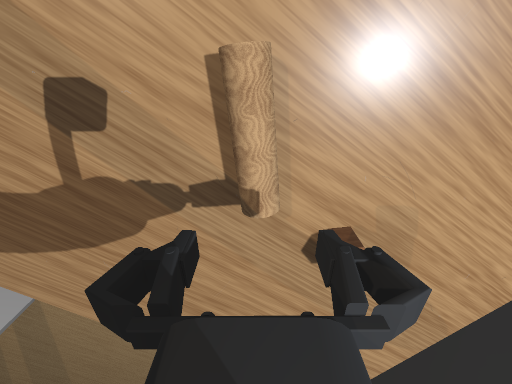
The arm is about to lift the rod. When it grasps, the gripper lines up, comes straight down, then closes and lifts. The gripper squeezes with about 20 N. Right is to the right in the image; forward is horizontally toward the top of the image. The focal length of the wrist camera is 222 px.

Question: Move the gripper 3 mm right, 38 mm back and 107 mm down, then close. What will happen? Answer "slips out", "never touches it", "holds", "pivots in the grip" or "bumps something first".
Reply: holds

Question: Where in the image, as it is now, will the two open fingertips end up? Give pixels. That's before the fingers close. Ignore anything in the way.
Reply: (227, 206) and (290, 206)

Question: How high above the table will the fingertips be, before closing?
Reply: 14 mm

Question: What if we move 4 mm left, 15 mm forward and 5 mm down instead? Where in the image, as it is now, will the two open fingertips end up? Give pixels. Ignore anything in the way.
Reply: (190, 216) and (310, 216)

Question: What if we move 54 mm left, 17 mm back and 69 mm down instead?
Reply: (157, 207) and (234, 207)

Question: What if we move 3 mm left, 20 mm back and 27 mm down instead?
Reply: (206, 241) and (300, 240)

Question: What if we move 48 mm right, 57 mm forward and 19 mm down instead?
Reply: (282, 137) and (409, 137)
